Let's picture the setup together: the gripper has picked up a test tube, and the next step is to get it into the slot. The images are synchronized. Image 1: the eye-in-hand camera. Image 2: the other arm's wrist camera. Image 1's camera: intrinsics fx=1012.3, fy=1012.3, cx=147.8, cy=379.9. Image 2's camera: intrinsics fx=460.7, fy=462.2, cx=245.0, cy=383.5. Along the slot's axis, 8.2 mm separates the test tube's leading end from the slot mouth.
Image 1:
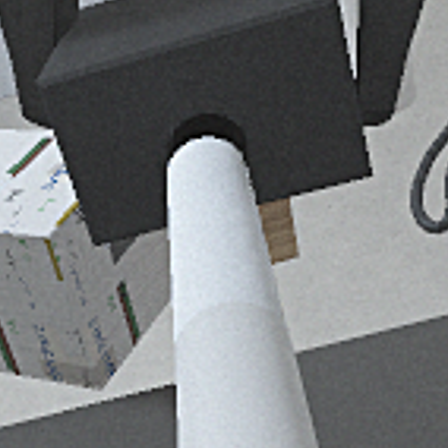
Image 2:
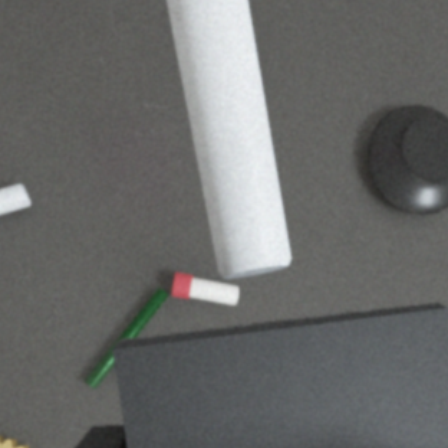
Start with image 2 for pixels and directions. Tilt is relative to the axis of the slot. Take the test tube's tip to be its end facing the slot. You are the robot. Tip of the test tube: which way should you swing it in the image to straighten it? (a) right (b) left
b
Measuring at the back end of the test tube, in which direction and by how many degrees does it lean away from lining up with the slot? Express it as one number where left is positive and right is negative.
+4°
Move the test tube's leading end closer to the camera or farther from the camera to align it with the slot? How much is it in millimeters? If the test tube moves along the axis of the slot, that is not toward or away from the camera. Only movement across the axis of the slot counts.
0.2 mm closer
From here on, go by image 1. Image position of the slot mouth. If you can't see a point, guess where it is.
[208, 154]
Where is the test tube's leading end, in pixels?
[206, 175]
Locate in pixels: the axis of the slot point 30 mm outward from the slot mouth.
[203, 233]
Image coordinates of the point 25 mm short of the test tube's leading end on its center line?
[217, 243]
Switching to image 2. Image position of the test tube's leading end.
[255, 271]
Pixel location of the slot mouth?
[261, 322]
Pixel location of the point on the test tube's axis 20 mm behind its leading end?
[232, 141]
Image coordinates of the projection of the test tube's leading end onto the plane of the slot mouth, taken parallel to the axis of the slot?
[261, 322]
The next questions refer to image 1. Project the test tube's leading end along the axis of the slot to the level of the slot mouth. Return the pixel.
[207, 156]
